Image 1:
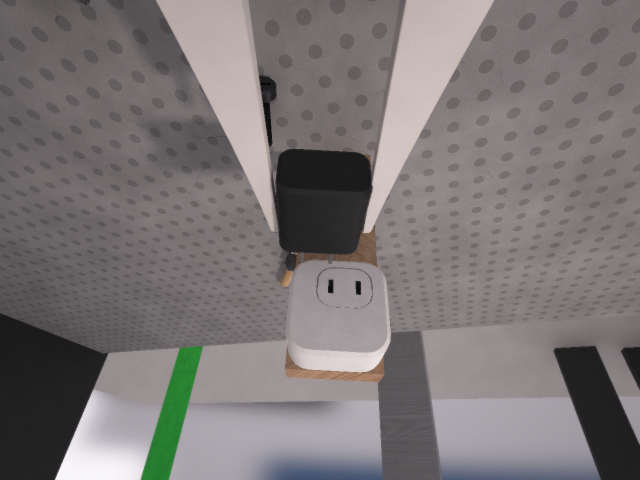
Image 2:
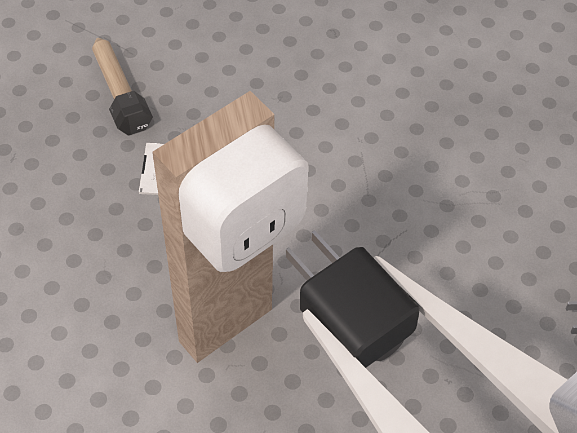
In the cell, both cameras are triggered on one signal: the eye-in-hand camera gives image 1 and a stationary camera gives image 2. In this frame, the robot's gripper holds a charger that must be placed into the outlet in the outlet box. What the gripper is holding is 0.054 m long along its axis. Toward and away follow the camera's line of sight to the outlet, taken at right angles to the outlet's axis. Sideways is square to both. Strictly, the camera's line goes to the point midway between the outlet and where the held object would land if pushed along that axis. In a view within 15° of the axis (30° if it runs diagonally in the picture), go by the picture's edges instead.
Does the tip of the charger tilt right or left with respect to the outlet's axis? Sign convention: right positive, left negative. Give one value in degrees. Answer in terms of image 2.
2
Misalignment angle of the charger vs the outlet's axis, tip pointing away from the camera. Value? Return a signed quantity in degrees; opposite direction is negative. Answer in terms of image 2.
1
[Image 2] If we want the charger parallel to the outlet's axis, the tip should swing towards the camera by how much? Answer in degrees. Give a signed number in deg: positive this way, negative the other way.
1
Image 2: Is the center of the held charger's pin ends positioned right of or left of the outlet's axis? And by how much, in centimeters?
0.9 cm right
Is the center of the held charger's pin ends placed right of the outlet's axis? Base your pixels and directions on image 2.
Yes
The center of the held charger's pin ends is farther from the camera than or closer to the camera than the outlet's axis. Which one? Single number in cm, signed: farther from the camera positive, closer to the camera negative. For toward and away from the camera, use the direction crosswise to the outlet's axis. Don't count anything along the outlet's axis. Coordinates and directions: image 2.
1.4
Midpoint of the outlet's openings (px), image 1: (344, 286)
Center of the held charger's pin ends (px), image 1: (316, 258)
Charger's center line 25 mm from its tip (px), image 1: (319, 224)
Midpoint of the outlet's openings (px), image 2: (259, 235)
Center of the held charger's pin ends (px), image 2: (299, 243)
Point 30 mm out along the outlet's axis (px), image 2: (310, 288)
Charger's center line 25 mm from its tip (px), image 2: (339, 287)
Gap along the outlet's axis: 0.8 cm
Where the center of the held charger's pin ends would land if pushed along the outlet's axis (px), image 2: (286, 229)
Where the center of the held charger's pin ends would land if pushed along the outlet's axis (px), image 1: (315, 267)
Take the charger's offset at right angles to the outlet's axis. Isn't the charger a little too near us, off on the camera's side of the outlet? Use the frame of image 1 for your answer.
No
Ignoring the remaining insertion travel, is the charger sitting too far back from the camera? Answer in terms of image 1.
Yes.
